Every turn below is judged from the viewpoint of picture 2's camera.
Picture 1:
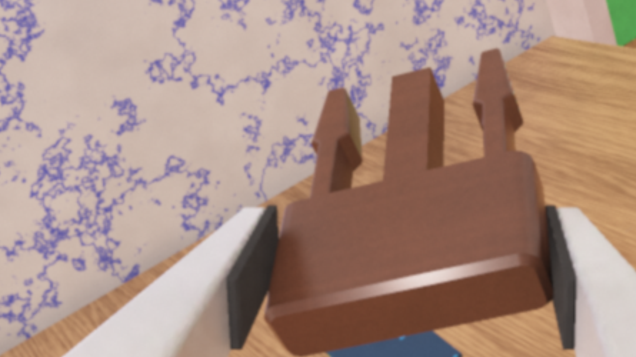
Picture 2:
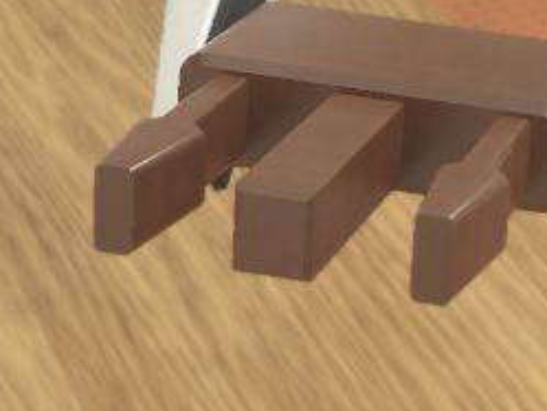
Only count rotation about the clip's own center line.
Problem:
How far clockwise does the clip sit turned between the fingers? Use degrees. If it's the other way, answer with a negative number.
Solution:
17

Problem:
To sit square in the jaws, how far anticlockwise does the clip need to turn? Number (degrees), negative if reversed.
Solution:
17
